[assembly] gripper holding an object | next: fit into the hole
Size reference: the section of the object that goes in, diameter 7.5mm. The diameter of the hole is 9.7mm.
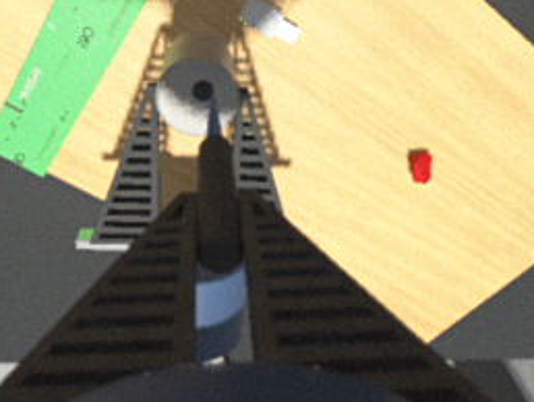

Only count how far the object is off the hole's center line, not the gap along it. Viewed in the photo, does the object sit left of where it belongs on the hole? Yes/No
No

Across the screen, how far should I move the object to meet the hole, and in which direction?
4 mm to the left

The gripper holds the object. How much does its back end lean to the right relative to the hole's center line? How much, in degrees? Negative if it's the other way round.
0

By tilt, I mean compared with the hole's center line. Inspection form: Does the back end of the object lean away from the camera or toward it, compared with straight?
The back end leans 2° away from the camera.
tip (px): (212, 96)
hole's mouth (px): (202, 91)
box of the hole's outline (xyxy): [191, 80, 214, 102]
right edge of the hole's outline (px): (214, 91)
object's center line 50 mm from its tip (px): (215, 153)
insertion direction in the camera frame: [-0.03, -0.53, 0.84]
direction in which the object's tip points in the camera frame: [-0.03, -0.57, 0.82]
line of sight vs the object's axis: 22°

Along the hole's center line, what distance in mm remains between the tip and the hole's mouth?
Can't tell exactly from this far: probably 0 to 17 mm. A closer look would settle it.
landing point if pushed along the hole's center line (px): (212, 90)
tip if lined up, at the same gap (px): (202, 96)
